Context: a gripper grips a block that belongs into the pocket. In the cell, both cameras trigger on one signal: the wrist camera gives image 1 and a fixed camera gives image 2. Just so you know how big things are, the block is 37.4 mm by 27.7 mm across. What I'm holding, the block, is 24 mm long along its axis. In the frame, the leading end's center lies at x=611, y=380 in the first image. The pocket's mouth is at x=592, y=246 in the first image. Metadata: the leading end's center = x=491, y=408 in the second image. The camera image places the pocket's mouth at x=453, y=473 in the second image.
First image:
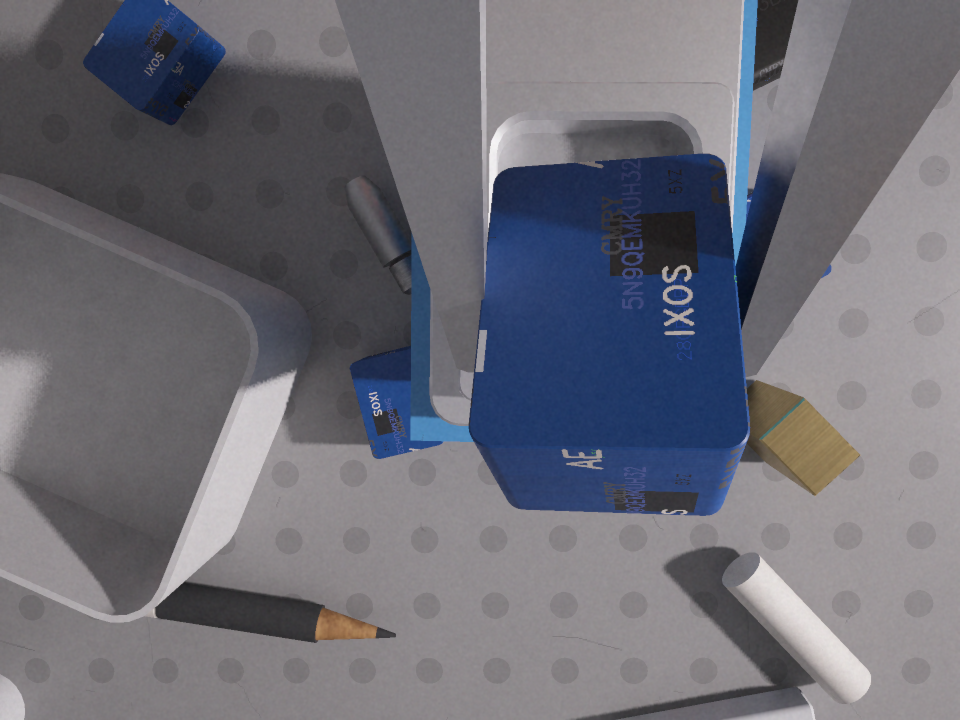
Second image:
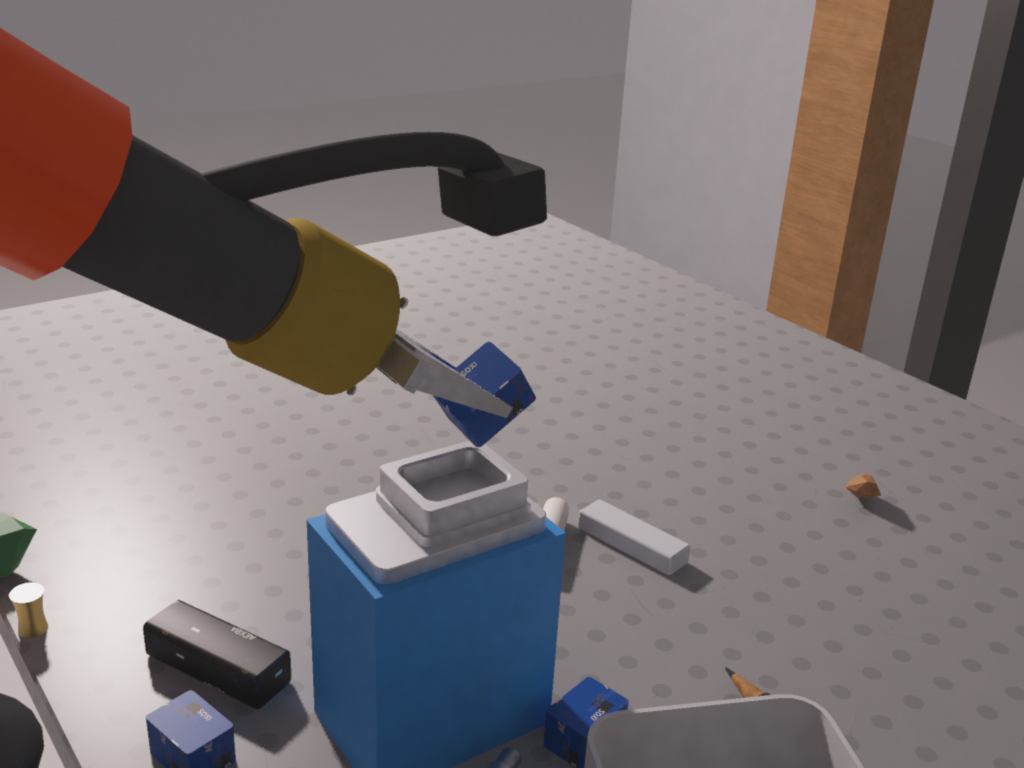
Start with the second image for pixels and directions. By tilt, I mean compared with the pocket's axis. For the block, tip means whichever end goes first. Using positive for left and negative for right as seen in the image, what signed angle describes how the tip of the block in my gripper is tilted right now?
-21°
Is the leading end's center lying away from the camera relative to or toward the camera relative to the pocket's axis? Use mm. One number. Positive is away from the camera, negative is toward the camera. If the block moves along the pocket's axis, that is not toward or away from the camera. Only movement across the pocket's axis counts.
10.9
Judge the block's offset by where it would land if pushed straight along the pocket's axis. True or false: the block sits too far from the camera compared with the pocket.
True
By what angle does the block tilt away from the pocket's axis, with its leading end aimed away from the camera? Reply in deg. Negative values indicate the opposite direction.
28
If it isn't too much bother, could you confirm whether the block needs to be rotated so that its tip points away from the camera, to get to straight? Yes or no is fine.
No
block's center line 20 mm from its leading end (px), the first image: x=605, y=305
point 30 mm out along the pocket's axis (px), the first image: x=617, y=233
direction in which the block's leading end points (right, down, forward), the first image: [0.20, 0.46, 0.87]
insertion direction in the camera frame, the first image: [0.05, -0.10, 0.99]
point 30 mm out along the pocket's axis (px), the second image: x=455, y=418
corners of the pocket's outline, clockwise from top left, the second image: x=395, y=468, x=474, y=446, x=512, y=477, x=431, y=502
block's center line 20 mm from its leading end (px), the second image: x=477, y=384
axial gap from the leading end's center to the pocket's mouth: 30.3 mm
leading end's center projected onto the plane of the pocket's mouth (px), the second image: x=489, y=462
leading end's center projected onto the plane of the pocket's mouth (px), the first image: x=588, y=359
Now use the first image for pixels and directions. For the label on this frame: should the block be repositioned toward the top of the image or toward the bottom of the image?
Top
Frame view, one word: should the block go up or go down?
up
